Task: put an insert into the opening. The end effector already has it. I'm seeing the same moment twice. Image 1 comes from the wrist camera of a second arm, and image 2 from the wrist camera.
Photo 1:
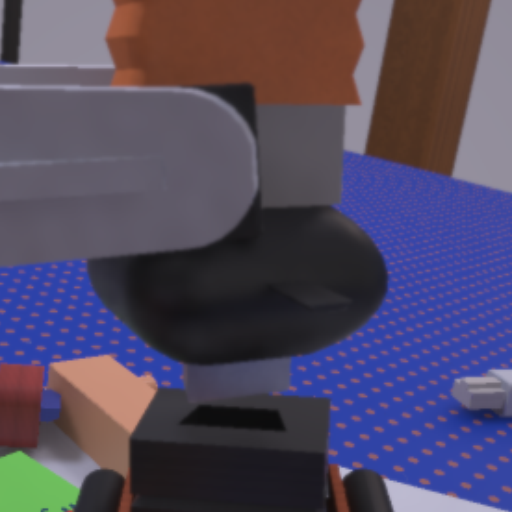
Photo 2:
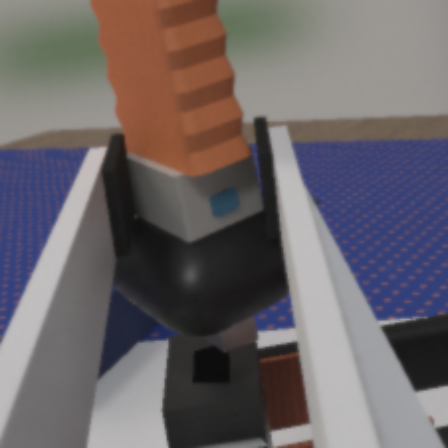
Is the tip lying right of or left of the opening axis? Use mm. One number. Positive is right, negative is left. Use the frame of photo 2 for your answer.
2.9

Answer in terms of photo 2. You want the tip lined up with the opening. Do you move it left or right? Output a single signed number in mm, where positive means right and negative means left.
-2.9

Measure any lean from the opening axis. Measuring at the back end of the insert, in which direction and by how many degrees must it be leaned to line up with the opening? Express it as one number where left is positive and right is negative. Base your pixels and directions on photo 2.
-3°

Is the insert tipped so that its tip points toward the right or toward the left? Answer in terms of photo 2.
Its tip points toward the right.

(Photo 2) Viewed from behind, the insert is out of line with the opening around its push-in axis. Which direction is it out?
Counterclockwise

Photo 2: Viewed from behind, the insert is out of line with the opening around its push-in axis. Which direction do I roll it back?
Clockwise

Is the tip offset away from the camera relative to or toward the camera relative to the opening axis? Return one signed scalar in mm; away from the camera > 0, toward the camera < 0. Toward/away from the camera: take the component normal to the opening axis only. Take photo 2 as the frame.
-0.5

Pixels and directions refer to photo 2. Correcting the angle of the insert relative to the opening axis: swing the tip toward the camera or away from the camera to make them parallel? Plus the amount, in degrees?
1 degree away
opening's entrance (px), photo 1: [235, 417]
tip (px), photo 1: [229, 389]
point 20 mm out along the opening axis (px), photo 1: [236, 252]
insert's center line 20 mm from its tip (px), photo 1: [233, 213]
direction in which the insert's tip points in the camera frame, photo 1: [-0.02, 0.97, 0.23]
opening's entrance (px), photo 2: [211, 364]
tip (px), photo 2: [224, 335]
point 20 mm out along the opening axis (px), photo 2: [192, 249]
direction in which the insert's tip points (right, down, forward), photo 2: [0.19, 0.97, 0.17]
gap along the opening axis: 4.7 mm
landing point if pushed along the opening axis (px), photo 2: [228, 362]
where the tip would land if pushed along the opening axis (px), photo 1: [229, 427]

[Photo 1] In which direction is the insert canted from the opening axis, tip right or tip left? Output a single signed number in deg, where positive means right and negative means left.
-1

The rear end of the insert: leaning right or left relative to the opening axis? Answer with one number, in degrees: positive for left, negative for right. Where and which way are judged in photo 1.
-1
